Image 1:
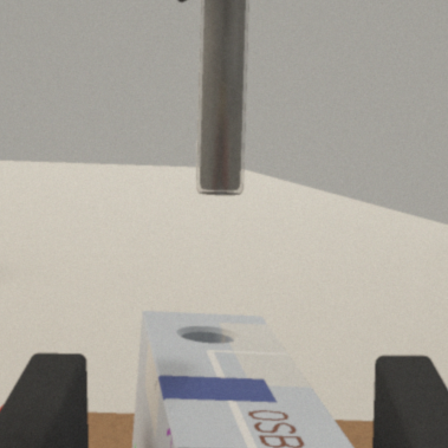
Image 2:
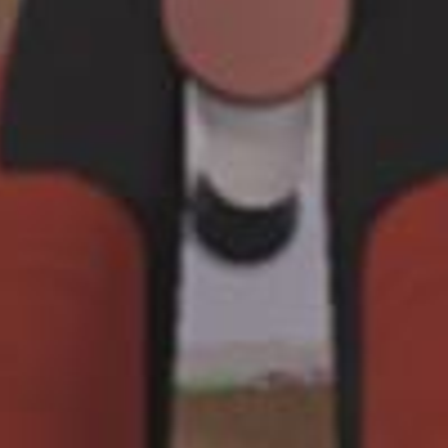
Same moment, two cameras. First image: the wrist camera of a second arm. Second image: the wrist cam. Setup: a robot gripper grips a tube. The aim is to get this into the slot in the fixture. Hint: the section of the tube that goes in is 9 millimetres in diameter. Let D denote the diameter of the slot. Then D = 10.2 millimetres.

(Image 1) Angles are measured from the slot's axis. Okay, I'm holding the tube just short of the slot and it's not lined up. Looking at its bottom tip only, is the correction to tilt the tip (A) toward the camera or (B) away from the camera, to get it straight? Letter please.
B

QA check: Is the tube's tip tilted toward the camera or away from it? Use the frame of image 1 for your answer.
The tip is tilted 2° toward the camera.

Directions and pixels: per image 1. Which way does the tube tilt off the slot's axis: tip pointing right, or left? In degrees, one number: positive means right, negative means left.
3

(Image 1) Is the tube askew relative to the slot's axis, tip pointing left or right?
Right
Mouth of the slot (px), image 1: (207, 334)
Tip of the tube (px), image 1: (219, 193)
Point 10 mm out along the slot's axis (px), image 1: (212, 282)
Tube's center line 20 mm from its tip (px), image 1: (222, 85)
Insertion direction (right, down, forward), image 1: [-0.08, 0.99, 0.12]
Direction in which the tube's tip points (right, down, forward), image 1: [-0.03, 1.00, 0.09]
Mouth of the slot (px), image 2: (245, 207)
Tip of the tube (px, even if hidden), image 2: (255, 151)
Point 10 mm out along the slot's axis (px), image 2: (248, 187)
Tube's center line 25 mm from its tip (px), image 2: (255, 106)
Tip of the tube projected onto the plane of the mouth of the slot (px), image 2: (245, 206)
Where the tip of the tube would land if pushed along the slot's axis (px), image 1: (208, 334)
